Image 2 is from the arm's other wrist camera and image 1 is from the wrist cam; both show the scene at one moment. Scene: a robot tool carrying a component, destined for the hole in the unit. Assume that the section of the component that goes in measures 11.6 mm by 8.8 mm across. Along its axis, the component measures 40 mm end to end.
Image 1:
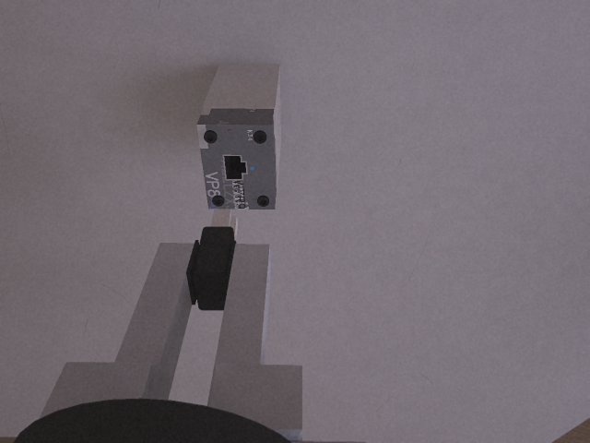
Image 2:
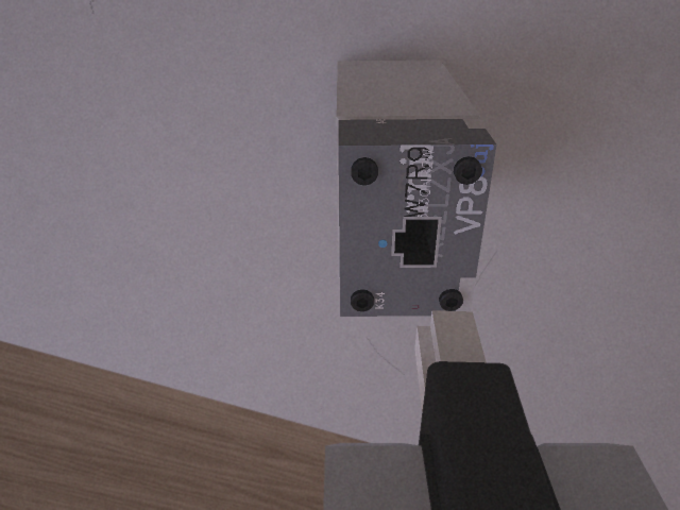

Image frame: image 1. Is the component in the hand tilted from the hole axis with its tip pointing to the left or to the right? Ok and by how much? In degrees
2° left
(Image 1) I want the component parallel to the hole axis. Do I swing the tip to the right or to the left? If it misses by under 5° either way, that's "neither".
neither
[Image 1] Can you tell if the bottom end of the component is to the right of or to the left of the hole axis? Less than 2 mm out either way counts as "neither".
neither
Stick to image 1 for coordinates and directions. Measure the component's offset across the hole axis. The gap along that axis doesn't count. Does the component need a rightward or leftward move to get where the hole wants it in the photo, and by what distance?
Leftward, 0.9 mm
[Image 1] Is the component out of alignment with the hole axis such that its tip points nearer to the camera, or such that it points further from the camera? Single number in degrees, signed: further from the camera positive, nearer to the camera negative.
1
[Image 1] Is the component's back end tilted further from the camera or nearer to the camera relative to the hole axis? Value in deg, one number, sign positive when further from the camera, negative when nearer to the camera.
-1
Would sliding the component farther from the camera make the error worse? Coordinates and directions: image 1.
Yes
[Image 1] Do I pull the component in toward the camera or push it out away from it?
Pull it in toward the camera, 2.8 mm.
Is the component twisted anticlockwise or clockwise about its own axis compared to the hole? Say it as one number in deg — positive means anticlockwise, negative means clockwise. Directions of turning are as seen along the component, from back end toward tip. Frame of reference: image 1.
0
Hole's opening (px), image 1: (233,167)
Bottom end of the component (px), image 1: (223,220)
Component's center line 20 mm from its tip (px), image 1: (218,253)
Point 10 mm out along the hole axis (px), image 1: (230,179)
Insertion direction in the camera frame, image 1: [0.01, -0.61, 0.79]
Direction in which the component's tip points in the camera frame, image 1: [-0.03, -0.61, 0.79]
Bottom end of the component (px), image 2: (448,337)
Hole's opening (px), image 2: (420,242)
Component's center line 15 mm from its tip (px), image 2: (461,405)
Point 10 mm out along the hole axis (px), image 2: (426,266)
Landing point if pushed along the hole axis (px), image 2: (420,231)
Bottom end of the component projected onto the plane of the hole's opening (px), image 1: (233,173)
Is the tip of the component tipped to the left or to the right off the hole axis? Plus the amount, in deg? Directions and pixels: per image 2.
2° right
